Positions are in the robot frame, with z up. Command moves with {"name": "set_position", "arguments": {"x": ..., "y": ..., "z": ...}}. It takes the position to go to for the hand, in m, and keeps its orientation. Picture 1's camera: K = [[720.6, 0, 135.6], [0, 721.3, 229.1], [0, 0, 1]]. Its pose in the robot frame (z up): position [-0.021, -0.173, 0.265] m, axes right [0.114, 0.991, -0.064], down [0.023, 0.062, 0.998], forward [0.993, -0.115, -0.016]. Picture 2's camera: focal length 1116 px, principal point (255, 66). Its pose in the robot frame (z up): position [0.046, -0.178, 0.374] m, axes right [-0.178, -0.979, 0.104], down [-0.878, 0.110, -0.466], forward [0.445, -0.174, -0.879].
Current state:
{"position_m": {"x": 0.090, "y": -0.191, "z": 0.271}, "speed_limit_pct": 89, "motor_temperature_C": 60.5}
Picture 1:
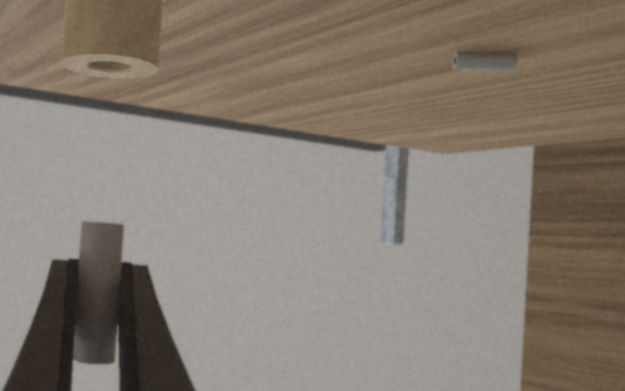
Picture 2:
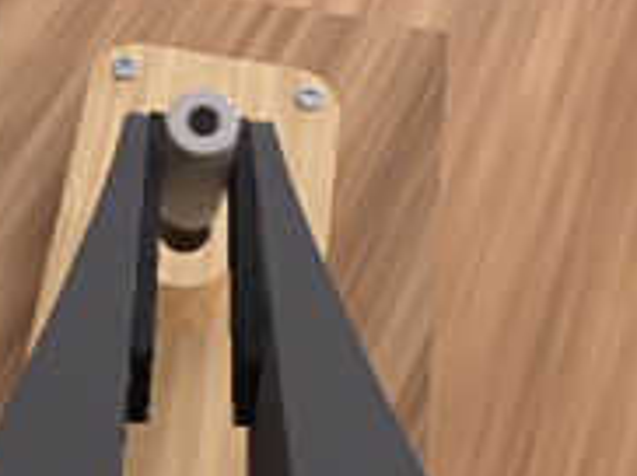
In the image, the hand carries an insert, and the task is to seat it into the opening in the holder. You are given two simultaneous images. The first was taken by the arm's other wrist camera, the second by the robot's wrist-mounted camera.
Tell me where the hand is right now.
{"x": 0.090, "y": -0.191, "z": 0.271}

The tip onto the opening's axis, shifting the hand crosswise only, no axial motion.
{"name": "set_position", "arguments": {"x": 0.096, "y": -0.192, "z": 0.271}}

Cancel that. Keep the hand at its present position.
{"name": "set_position", "arguments": {"x": 0.090, "y": -0.191, "z": 0.271}}
